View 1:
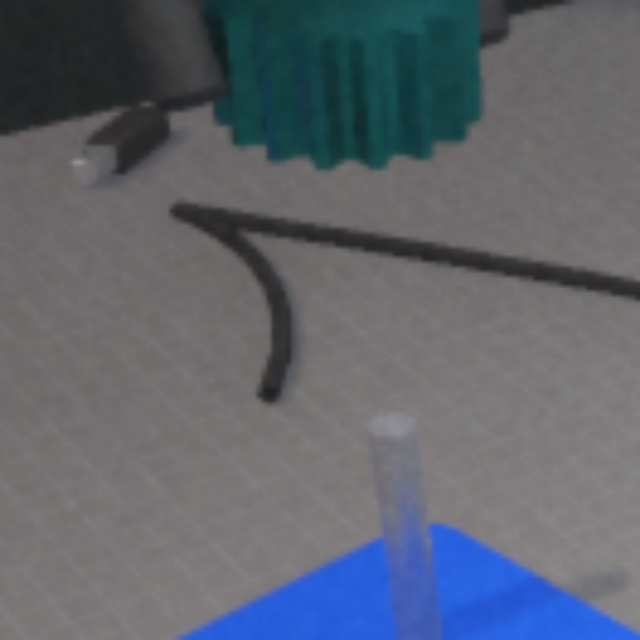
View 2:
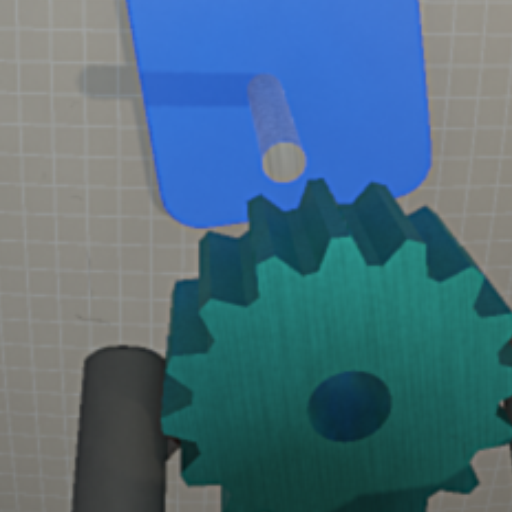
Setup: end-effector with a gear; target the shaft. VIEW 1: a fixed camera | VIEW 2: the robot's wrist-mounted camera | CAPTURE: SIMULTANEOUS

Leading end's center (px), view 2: [325, 326]
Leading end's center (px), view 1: [350, 109]
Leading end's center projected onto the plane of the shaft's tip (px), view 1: [392, 424]
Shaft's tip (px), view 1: [391, 424]
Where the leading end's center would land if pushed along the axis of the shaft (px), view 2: [282, 162]
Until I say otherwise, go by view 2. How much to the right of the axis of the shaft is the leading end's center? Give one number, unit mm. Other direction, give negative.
-0.3
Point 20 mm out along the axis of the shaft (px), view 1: [378, 331]
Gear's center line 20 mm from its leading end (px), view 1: [342, 2]
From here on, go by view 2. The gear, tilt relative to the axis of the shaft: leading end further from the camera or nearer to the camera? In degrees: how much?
Further, 6°
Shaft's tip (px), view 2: [284, 162]
